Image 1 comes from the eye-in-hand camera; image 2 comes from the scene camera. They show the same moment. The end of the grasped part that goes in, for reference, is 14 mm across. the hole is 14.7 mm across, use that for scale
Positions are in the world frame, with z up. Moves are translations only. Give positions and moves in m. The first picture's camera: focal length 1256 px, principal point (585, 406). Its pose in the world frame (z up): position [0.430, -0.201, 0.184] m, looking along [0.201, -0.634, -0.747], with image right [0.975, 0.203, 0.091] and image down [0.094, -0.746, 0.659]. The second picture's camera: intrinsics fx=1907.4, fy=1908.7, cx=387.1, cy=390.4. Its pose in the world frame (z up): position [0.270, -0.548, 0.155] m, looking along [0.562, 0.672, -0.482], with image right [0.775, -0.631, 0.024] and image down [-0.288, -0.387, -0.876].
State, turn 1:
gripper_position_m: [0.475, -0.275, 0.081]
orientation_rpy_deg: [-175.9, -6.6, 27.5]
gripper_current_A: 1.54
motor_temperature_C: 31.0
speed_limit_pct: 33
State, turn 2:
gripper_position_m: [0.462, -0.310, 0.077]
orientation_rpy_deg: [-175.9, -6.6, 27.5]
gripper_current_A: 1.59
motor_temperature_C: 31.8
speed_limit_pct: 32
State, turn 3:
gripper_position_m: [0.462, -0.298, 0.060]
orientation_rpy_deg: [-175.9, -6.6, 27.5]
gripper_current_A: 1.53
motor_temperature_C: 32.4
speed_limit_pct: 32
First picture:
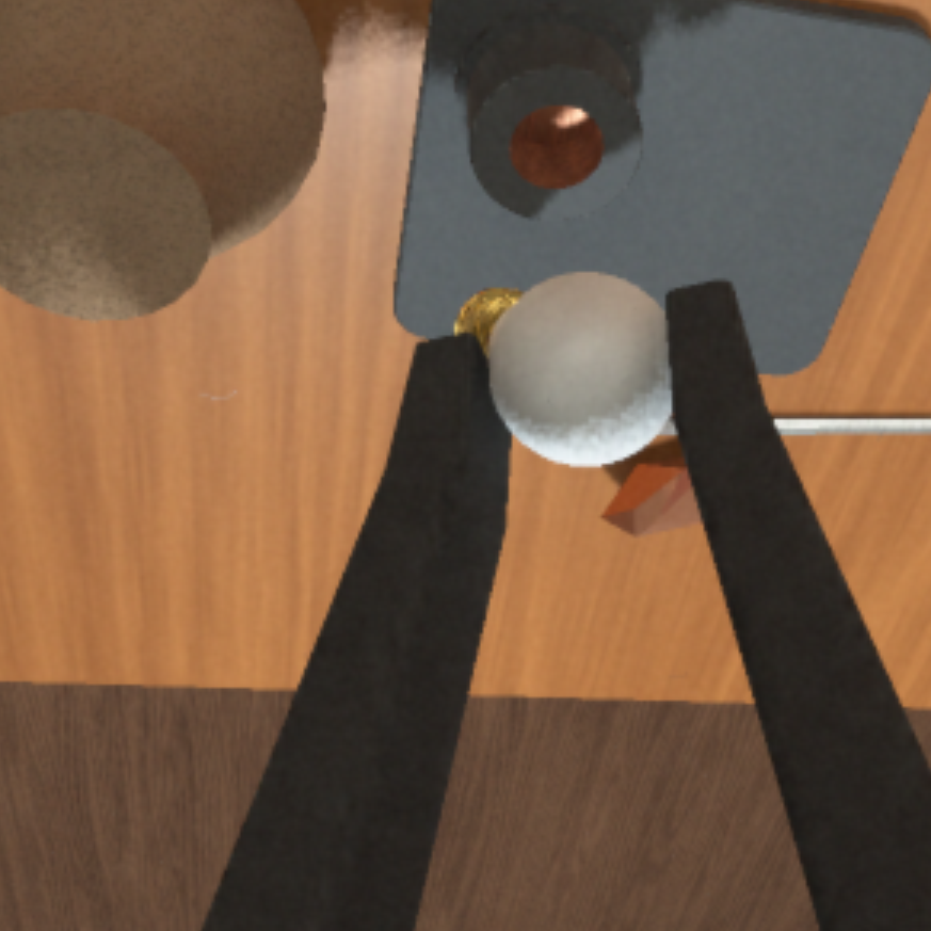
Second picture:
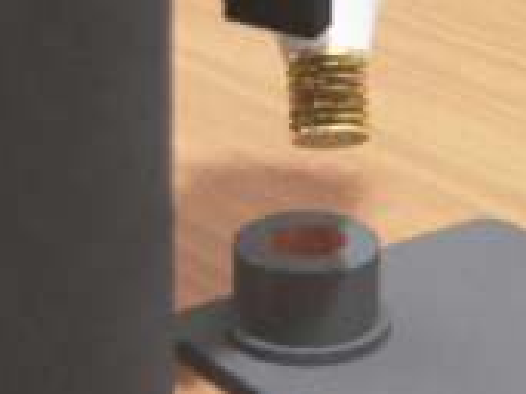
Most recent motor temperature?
32.4 C
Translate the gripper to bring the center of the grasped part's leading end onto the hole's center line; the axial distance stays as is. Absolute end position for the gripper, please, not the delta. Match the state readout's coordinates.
[0.470, -0.281, 0.060]
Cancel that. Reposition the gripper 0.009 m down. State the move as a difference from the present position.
[0.000, 0.000, -0.009]
